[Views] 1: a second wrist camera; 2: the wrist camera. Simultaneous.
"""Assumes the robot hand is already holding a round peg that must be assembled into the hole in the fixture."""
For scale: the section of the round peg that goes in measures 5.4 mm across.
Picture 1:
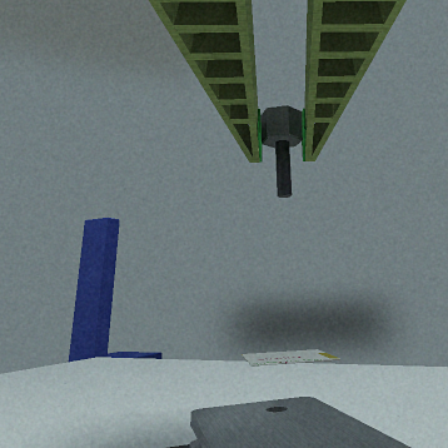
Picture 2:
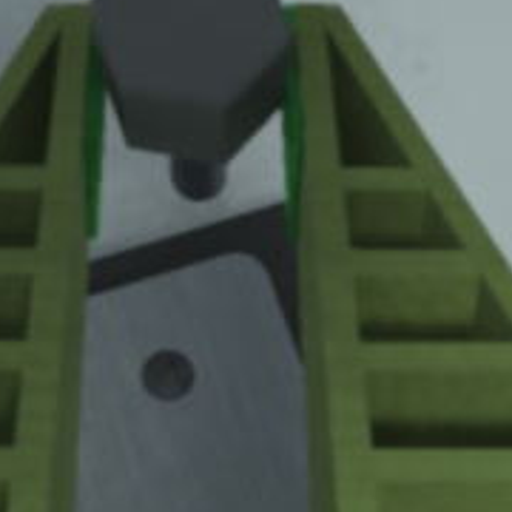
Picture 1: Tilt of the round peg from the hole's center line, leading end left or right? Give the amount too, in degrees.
right, 1°
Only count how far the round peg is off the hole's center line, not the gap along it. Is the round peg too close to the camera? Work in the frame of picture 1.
Yes.
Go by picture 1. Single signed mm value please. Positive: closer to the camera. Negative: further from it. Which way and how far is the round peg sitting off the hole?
1.2
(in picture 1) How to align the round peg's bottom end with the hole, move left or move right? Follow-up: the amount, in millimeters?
left, 3.8 mm
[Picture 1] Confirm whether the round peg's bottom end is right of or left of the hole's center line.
right
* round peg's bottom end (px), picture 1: [284, 196]
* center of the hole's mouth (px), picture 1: [276, 409]
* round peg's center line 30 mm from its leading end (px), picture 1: [281, 119]
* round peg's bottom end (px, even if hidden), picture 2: [198, 177]
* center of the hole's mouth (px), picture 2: [168, 375]
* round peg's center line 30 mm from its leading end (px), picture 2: [191, 32]
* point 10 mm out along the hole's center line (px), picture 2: [167, 352]
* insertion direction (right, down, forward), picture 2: [0.01, 0.42, 0.91]
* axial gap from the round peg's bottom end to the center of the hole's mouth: 68.7 mm
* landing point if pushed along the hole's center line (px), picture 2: [197, 384]
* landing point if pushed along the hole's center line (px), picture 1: [288, 409]
